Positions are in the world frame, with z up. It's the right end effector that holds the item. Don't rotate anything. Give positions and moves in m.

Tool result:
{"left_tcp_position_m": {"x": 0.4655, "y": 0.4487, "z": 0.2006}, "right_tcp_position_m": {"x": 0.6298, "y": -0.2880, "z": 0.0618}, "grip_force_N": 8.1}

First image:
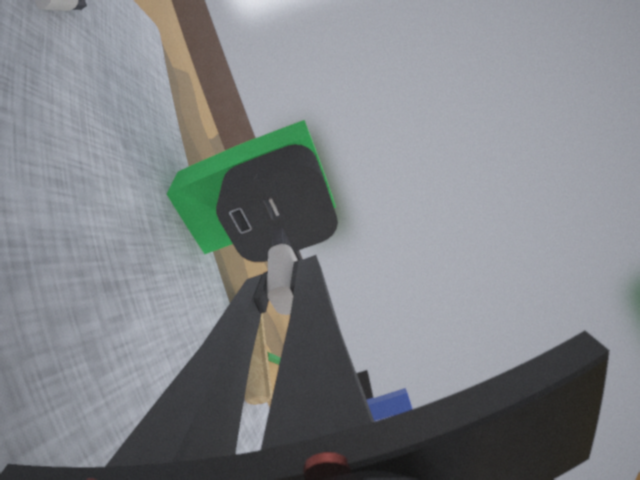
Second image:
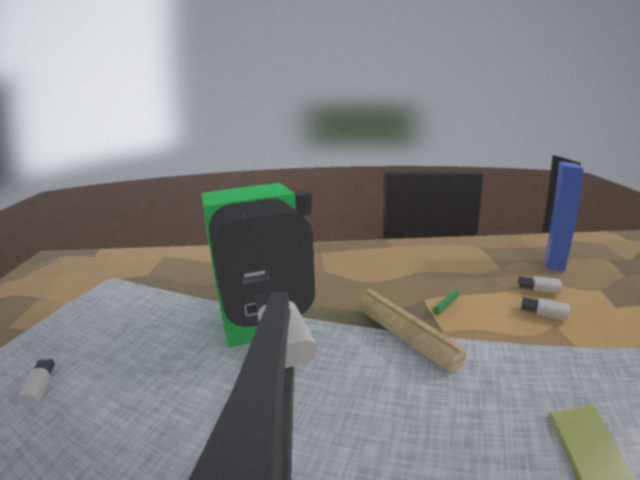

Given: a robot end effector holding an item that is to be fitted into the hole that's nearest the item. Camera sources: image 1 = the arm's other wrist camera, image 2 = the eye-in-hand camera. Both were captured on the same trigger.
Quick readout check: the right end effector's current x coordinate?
0.6298 m
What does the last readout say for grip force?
8.1 N
